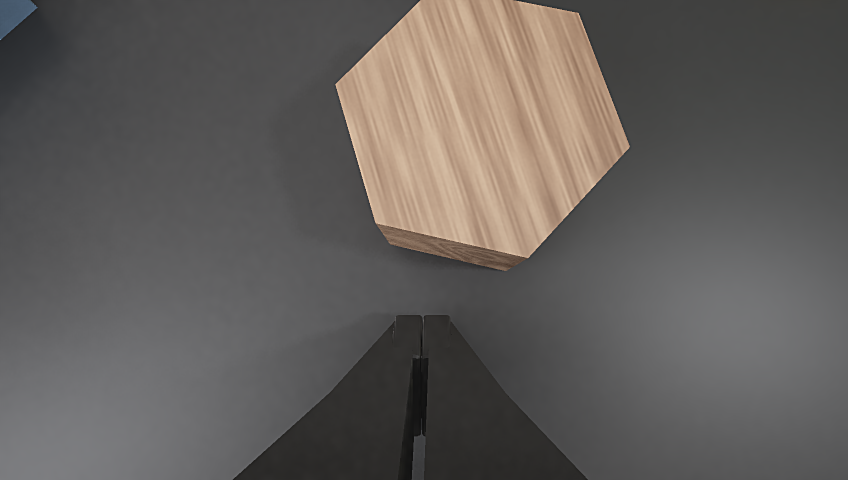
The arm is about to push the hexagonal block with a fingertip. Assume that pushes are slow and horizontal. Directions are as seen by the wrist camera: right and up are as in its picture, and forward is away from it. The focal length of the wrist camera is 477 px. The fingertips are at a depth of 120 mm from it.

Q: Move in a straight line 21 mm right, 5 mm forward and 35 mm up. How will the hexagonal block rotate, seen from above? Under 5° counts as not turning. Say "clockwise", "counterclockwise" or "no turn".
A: counterclockwise

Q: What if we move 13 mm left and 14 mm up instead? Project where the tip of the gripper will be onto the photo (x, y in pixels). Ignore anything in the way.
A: (371, 295)
